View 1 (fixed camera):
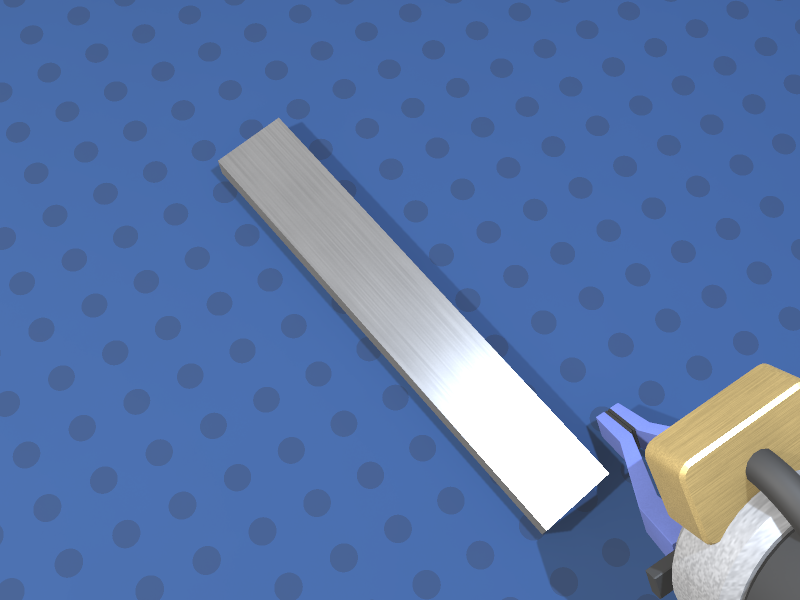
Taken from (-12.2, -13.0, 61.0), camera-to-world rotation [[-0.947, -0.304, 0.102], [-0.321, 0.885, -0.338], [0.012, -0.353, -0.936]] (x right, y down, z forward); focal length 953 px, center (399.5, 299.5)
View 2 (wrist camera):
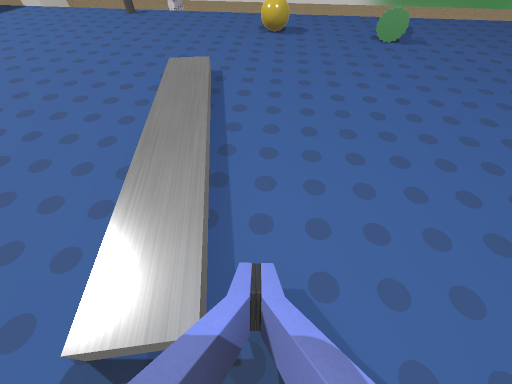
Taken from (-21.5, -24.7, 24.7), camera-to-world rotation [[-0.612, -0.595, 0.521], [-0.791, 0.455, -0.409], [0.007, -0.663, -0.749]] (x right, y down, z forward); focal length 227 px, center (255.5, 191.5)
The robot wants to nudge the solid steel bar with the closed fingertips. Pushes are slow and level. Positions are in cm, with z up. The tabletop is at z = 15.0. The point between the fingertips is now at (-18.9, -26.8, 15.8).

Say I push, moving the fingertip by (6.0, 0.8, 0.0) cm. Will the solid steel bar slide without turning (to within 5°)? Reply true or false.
false
